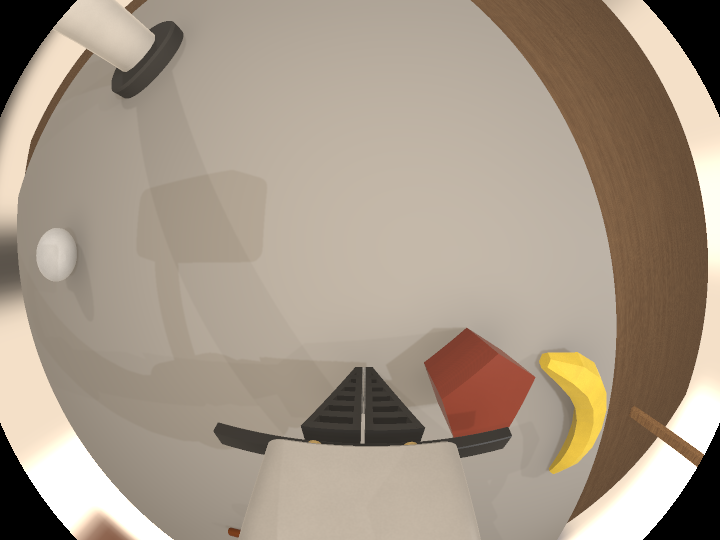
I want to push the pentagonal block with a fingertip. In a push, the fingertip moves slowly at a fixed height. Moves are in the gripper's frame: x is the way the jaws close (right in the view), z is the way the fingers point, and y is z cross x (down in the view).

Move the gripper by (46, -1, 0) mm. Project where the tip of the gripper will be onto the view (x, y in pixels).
(446, 367)

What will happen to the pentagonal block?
It slides, and turns clockwise by about 20° (seen from above).

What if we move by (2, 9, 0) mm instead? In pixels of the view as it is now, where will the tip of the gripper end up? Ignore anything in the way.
(367, 382)

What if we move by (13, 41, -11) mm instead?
(384, 428)

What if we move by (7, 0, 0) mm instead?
(377, 371)
